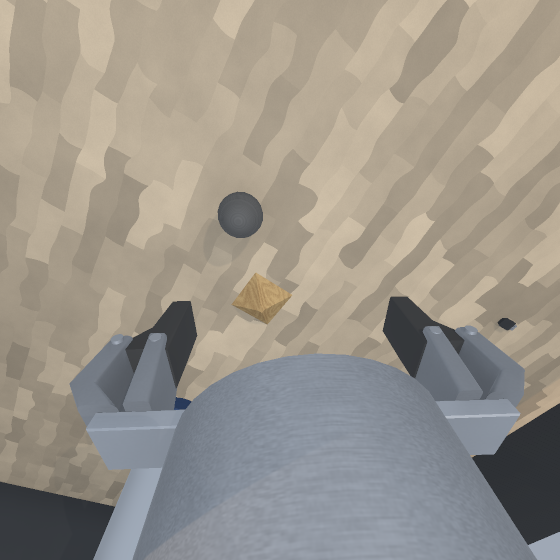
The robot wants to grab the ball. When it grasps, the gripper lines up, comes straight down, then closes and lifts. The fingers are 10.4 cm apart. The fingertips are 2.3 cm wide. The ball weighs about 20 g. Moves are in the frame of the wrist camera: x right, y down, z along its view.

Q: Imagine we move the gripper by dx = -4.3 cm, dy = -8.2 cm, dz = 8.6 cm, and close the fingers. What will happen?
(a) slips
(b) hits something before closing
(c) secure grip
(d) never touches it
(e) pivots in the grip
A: c

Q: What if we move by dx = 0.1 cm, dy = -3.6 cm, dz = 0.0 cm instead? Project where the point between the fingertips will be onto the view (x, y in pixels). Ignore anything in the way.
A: [292, 249]

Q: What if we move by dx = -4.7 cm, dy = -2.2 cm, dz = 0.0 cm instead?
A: [204, 276]

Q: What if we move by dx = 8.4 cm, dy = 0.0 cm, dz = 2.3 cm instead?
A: [422, 311]

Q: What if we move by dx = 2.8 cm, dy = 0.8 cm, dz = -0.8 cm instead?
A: [346, 334]

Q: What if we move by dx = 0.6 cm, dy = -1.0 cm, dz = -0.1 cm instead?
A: [301, 299]

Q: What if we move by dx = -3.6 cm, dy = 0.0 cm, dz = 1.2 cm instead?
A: [229, 314]

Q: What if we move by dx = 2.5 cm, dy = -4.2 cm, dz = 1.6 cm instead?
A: [331, 243]

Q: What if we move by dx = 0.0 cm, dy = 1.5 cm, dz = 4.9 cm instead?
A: [288, 328]
